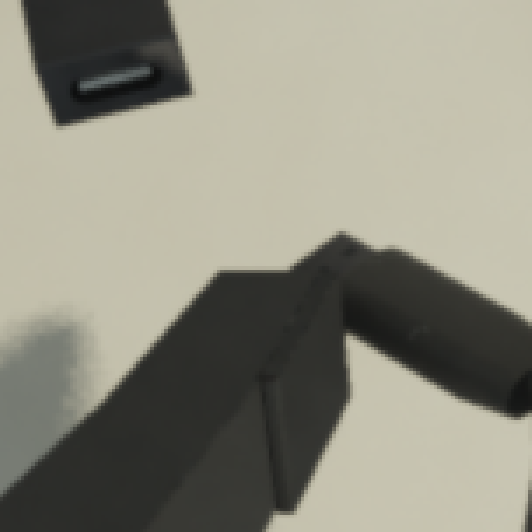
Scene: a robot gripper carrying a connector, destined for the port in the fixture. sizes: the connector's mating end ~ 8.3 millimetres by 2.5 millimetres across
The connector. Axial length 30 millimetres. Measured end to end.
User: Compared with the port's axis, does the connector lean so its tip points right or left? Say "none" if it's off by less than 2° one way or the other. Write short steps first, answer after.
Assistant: Tip at [315, 257]
20 mm back along its center line: [460, 340]
If it were straight, that would be at [359, 394]
The difference has a component of 113.4 px right
At about 10.98 px/mm, that's 113.4 / 10.98 = 10.3 mm
Its back end leans asin(10.3 / 20) = 31° that way, so its tip points left
Answer: left

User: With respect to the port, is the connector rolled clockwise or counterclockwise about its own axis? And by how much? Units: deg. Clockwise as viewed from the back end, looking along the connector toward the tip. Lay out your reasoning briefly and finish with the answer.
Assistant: Across its tip, its midline runs from [284, 279] to [346, 235]
Matched to the port, that would run from [284, 280] to [346, 235]
So it's rolled about 1° clockwise
Answer: clockwise, 1°

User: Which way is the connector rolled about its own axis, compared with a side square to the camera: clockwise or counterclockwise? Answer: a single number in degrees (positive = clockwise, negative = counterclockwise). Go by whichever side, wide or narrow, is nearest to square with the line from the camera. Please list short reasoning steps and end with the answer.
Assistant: Across its tip, its midline runs from [284, 279] to [346, 235]
Square to the camera, that would run from [294, 293] to [337, 221]
So it's rolled about 34° clockwise
Answer: 34

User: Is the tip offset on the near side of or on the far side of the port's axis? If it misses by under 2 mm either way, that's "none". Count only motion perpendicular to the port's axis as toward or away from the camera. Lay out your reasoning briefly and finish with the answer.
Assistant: Tip at [315, 257], port at [116, 83]
Gap along the axis ≈ 15.9 mm
Pushed straight in, it lands at [284, 160]
Its miss has a component of 113.9 px to the far side
Scale that way ≈ 8.2 px/mm
Offset = 113.9 / 8.2 = 13.9 mm
Answer: far side

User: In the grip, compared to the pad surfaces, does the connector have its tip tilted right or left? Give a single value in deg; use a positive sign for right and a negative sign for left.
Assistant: -52

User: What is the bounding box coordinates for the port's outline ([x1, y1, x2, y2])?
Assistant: [69, 62, 163, 103]
